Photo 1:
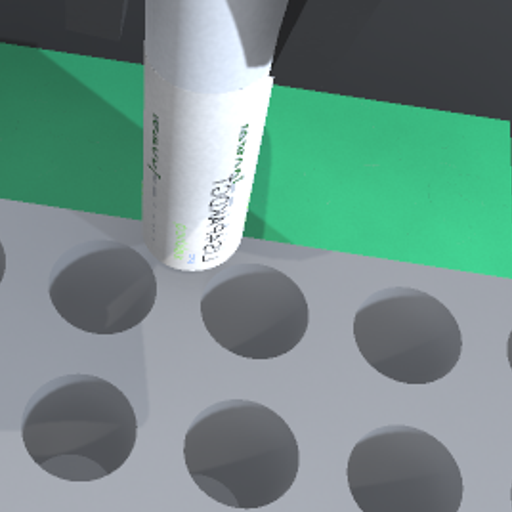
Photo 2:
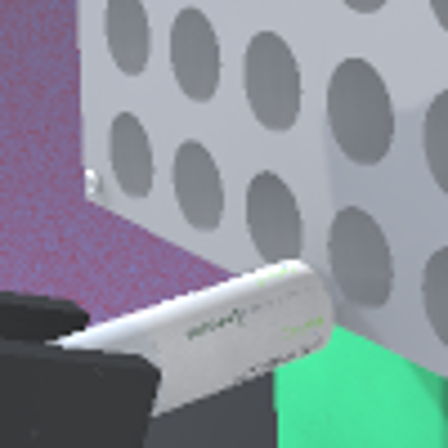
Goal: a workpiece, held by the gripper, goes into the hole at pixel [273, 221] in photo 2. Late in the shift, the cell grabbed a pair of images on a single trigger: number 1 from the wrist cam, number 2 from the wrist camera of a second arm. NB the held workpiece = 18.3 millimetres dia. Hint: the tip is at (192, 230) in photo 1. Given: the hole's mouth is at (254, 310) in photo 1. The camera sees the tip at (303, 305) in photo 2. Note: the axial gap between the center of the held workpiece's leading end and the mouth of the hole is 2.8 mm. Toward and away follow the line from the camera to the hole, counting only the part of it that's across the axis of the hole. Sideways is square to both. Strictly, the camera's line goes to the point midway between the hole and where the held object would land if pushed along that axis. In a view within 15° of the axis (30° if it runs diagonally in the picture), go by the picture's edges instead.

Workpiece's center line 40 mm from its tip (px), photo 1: (211, 49)
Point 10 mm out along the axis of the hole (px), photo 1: (269, 280)
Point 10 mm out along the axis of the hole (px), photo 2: (231, 231)
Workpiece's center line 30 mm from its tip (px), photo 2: (182, 350)
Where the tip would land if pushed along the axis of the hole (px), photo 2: (314, 302)
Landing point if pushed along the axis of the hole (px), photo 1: (189, 239)

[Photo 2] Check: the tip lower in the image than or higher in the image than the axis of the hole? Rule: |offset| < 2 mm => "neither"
Lower

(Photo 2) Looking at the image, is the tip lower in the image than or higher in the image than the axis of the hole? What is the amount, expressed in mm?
Lower, 17 mm

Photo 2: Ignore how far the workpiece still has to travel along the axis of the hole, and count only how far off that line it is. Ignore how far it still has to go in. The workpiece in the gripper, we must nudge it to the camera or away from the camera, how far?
Away from the camera, 7 mm.

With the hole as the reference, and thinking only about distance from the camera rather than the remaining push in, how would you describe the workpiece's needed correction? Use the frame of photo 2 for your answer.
Further from the camera

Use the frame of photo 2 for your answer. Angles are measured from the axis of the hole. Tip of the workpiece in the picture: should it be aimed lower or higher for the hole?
lower

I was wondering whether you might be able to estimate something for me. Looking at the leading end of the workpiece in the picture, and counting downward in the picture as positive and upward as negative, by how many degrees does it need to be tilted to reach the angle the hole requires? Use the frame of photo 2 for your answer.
+3°

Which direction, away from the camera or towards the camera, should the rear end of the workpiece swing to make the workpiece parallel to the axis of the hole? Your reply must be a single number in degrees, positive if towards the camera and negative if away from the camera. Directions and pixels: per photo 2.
-6

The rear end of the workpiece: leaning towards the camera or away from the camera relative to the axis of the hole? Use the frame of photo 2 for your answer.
Towards
